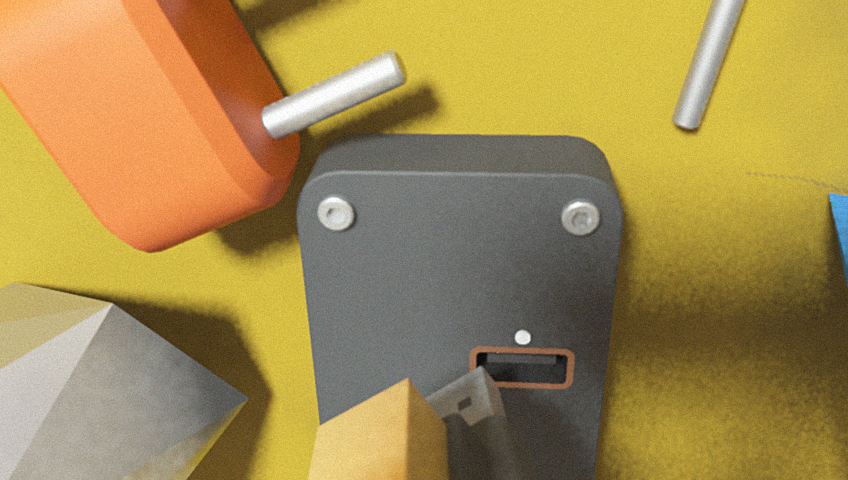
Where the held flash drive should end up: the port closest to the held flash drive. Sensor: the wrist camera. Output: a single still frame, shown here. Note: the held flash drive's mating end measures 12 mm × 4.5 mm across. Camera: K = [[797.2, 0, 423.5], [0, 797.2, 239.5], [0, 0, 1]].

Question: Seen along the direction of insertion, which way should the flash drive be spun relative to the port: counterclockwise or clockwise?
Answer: It should be spun clockwise.

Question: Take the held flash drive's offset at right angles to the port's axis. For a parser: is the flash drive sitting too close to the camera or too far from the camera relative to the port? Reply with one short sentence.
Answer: It is too close to the camera.

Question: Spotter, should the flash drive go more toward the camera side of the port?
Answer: No

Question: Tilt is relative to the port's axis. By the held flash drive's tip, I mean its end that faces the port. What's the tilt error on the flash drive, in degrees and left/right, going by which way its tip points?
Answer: 9° left

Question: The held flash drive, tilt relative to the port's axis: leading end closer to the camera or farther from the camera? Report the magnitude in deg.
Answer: farther, 4°

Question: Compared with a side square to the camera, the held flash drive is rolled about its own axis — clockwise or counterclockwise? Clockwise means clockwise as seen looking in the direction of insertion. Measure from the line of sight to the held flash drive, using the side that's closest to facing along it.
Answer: counterclockwise
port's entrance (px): [521, 367]
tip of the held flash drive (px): [451, 398]
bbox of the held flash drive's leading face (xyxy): [404, 364, 498, 430]
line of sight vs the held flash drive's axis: 37°
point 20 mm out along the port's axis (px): [525, 472]
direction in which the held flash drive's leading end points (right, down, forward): [-0.07, -0.43, 0.90]

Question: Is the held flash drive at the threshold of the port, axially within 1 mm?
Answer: no
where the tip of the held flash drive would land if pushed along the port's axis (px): [454, 359]
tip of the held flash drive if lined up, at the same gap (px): [522, 407]
